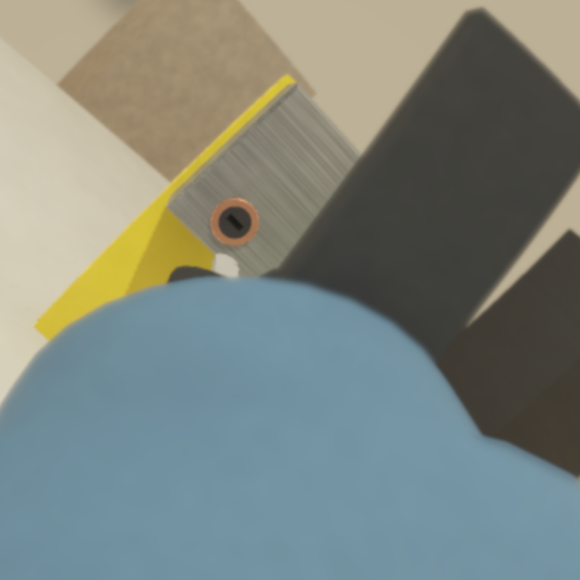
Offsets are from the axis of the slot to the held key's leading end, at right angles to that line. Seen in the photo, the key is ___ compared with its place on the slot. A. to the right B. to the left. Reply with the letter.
B
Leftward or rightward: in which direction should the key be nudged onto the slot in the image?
Rightward
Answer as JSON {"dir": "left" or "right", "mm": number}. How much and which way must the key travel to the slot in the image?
{"dir": "right", "mm": 5}
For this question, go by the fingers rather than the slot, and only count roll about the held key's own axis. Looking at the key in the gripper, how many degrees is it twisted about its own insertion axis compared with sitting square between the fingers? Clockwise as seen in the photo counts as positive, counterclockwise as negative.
-8°
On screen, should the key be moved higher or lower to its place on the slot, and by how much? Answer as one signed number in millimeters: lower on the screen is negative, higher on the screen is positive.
-5 mm
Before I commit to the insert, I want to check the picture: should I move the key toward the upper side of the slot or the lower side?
Move it toward the lower side in the picture.
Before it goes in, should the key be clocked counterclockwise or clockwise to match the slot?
clockwise
